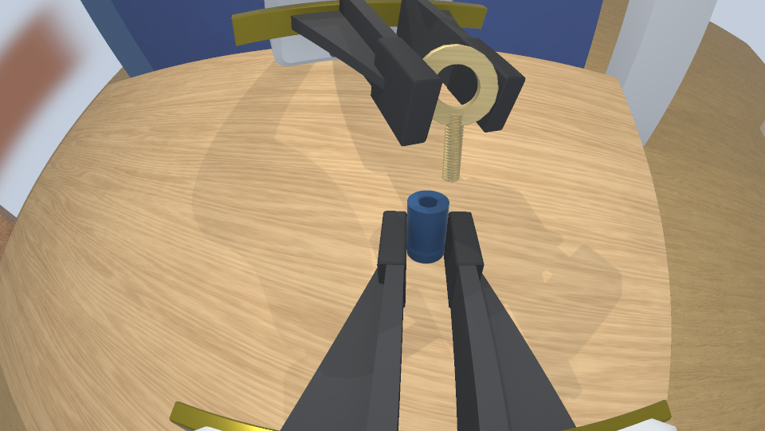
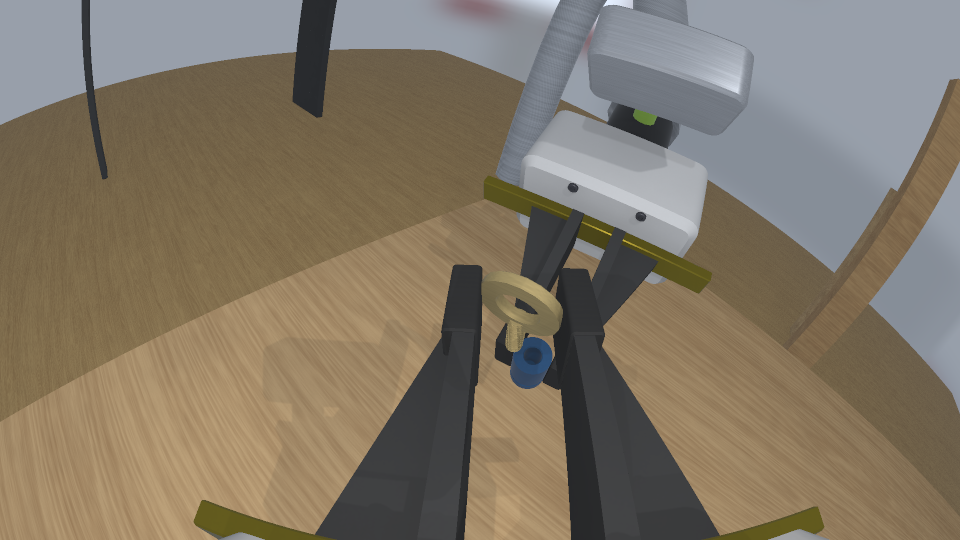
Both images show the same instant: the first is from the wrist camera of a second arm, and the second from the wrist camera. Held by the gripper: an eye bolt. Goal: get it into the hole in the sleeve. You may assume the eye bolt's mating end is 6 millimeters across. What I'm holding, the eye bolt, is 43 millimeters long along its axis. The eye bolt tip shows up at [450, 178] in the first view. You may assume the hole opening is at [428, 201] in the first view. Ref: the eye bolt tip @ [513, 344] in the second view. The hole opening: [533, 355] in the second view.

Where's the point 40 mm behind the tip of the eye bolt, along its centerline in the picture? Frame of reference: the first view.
[457, 55]

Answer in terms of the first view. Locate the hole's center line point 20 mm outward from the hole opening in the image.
[430, 146]

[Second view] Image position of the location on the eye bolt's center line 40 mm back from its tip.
[523, 289]

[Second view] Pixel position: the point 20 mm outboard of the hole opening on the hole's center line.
[539, 335]

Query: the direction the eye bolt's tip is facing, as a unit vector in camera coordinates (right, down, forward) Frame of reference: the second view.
[0.01, 0.52, 0.85]

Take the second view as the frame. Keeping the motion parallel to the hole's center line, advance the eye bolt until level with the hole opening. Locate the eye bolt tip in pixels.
[512, 351]

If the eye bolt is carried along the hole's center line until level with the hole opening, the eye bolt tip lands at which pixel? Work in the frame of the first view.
[448, 198]
